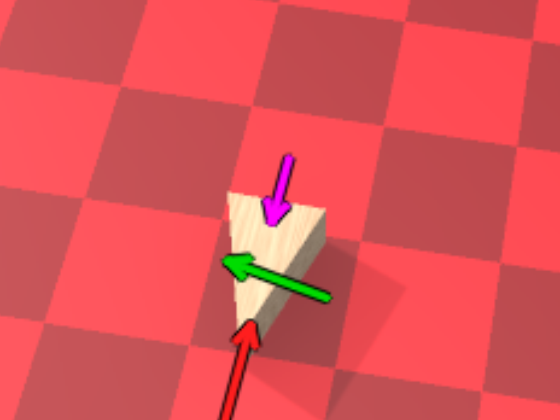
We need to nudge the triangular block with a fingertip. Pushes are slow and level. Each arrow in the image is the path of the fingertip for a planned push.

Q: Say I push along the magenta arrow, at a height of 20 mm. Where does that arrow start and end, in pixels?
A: From (289, 158) to (271, 221)

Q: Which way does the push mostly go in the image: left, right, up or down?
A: down

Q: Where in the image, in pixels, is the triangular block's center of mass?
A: (265, 261)

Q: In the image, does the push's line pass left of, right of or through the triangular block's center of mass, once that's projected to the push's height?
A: Through it

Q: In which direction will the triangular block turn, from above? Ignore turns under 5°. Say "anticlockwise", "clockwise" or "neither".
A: neither
